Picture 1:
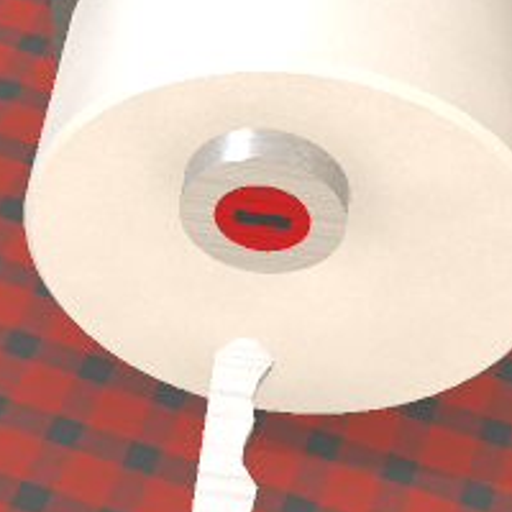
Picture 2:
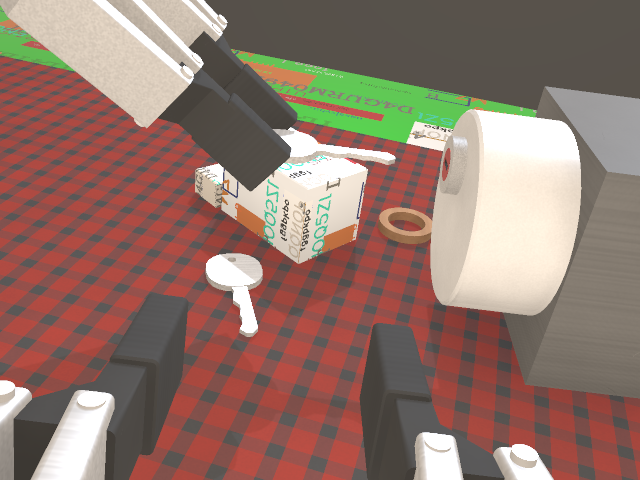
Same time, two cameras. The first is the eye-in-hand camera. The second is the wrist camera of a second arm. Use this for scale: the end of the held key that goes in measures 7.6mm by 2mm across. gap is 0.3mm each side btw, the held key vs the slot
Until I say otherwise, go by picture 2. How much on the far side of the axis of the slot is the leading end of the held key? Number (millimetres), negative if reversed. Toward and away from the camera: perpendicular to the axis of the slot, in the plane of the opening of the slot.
0
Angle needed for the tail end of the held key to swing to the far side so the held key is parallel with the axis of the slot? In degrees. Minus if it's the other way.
0
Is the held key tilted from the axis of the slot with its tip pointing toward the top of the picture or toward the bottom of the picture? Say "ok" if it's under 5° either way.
ok
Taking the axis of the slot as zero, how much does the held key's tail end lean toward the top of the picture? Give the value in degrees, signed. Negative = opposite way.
0
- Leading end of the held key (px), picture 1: [246, 342]
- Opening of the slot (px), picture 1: [262, 219]
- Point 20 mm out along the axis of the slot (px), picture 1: [246, 332]
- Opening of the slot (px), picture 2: [446, 164]
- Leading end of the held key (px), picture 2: [394, 159]
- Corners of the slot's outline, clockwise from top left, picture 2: [445, 157], [448, 165], [446, 171], [444, 163]
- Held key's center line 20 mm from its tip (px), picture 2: [346, 153]
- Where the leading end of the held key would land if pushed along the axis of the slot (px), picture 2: [445, 166]
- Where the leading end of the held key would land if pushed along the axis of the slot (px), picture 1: [263, 223]
